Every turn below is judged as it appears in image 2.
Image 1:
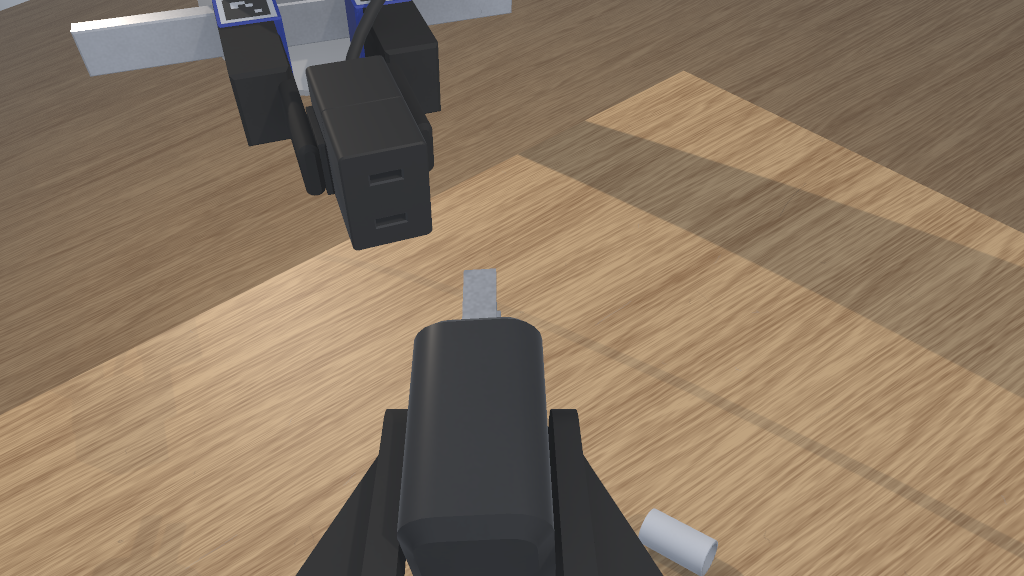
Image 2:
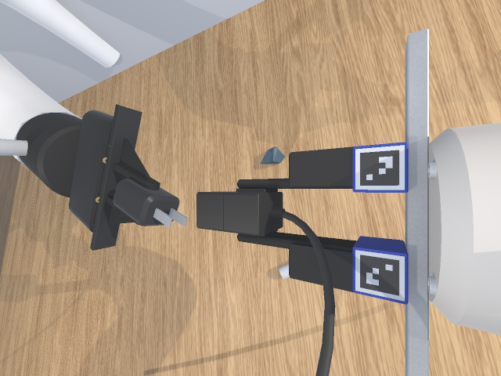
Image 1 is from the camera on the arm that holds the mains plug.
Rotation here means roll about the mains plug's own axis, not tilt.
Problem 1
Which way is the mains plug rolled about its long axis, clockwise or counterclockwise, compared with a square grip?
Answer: clockwise
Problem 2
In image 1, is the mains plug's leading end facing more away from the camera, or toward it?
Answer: away
